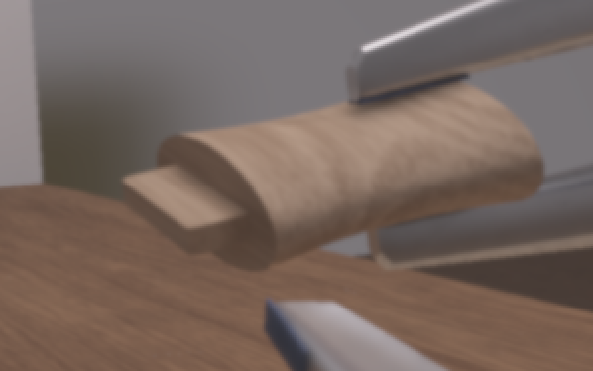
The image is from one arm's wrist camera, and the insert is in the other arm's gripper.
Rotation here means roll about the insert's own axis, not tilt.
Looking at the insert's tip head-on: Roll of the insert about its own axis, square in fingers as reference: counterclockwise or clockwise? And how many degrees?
14° clockwise
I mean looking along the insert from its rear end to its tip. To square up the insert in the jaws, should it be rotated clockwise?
yes
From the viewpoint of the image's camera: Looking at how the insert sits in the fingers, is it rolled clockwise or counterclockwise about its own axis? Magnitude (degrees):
14° clockwise
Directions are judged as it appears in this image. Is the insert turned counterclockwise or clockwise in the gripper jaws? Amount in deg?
14° clockwise
